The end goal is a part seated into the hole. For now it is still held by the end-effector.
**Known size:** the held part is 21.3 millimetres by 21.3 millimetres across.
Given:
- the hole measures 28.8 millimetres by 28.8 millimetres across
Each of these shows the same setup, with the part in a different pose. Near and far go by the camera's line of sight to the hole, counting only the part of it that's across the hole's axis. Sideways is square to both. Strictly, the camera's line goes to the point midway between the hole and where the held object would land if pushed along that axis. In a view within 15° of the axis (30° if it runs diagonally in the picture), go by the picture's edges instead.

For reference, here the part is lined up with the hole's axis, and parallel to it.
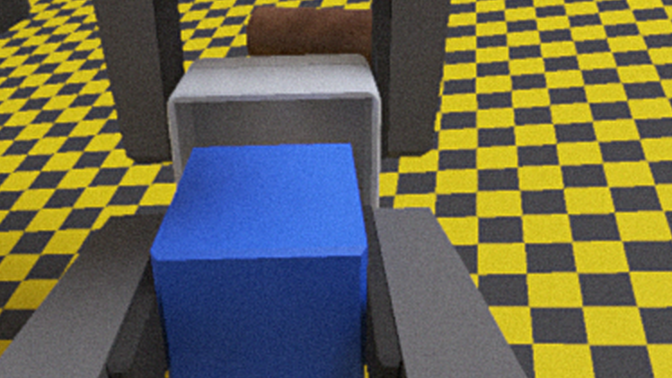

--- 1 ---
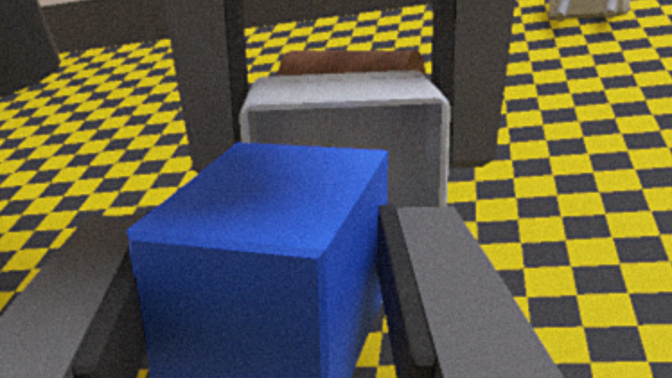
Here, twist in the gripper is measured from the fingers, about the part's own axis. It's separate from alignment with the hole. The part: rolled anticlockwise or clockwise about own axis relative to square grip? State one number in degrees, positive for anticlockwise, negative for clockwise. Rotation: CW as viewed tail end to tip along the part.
0
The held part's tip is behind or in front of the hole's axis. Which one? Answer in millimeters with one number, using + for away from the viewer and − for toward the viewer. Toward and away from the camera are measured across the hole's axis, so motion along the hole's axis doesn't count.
-1.0
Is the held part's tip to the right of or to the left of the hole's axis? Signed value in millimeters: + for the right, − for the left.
-5.1
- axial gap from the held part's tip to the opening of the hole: 9.4 mm

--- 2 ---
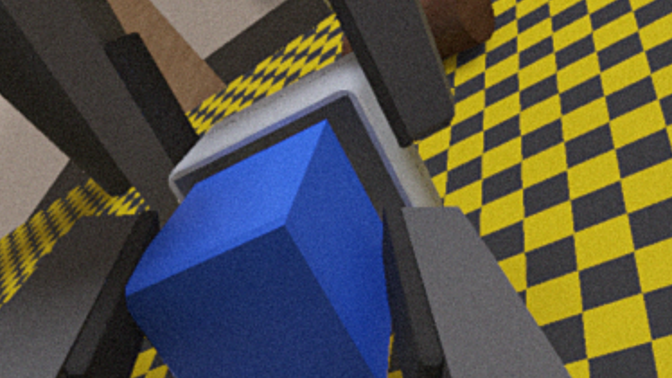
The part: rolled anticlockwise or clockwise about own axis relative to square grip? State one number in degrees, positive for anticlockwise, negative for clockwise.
+27
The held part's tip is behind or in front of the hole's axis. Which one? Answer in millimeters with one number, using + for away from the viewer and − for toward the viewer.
-1.5
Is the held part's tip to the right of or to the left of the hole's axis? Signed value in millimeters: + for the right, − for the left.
-1.7
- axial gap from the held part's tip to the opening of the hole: 1.3 mm

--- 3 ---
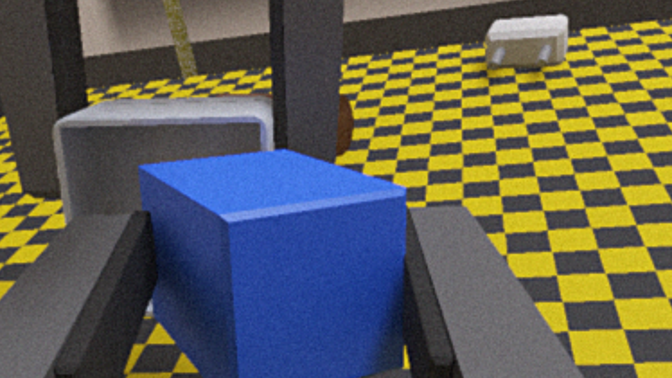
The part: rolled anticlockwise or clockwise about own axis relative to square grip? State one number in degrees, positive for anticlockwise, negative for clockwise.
0
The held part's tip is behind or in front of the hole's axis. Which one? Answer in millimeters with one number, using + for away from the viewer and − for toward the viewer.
-4.1
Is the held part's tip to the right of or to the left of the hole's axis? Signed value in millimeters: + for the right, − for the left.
+7.0
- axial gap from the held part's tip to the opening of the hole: 5.3 mm

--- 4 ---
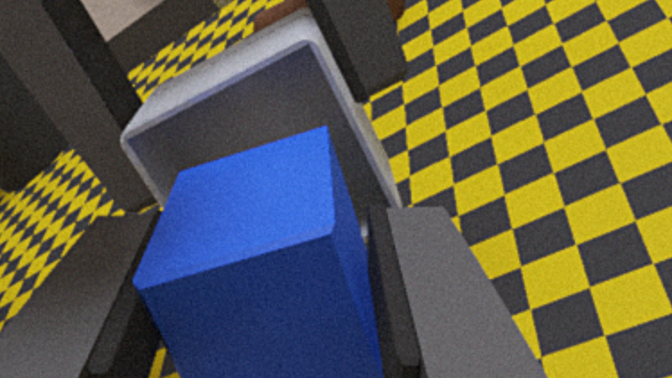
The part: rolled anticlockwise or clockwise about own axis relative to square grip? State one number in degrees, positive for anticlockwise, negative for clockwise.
+16
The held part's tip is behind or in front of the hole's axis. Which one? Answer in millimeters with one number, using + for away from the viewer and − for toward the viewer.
+4.0
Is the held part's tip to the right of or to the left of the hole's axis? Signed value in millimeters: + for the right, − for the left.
+2.2
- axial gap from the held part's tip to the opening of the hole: 2.2 mm

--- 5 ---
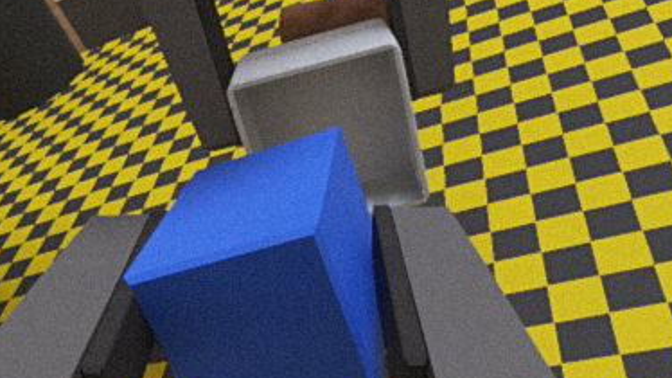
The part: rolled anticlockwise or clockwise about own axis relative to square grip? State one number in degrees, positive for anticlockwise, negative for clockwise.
+18
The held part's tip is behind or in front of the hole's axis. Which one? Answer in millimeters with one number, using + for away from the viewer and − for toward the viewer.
-0.7
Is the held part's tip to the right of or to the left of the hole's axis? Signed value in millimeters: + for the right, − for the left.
-6.6
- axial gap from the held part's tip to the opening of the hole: 31.3 mm

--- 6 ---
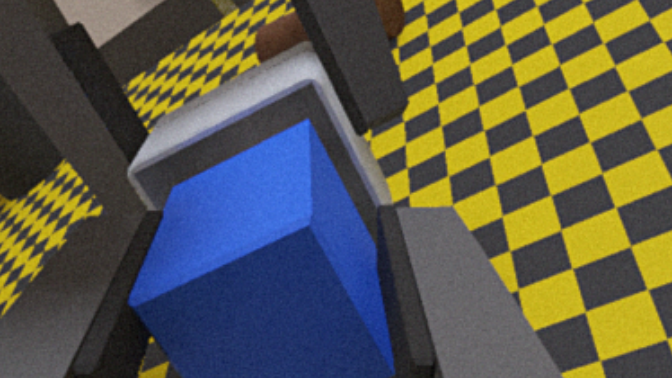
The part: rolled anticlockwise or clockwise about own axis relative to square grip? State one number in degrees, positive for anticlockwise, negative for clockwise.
+26
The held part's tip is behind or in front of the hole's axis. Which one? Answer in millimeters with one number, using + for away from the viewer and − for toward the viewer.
-1.0
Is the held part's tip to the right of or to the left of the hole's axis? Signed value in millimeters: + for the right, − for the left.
+1.0
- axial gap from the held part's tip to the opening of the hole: 2.4 mm

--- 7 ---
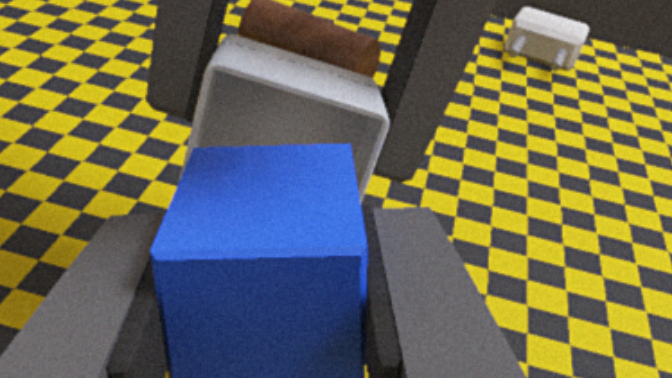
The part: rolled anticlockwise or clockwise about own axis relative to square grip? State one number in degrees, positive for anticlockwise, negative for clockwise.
0
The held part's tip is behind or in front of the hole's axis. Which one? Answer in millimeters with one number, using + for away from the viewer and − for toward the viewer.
-2.1
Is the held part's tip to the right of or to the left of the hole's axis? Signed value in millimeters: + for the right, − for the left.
+0.6
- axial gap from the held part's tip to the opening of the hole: 21.1 mm
